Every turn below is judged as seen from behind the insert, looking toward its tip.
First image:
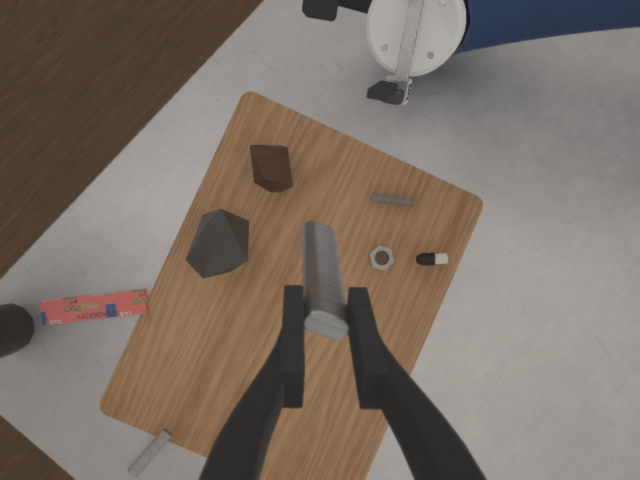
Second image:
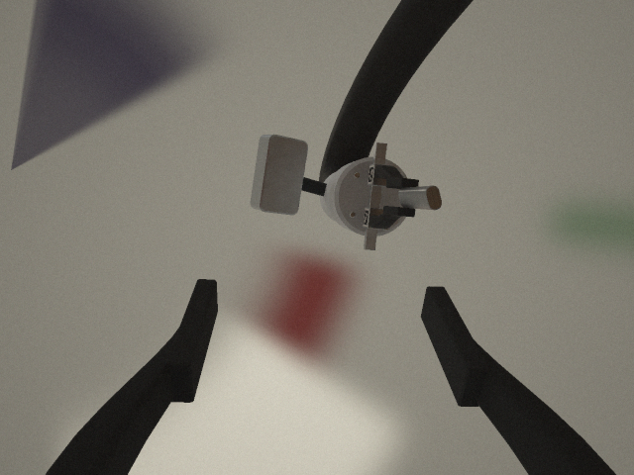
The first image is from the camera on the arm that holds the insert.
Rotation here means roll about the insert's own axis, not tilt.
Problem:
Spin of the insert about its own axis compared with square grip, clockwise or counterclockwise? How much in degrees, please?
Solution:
clockwise, 21°

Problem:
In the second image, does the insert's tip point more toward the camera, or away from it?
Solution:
toward
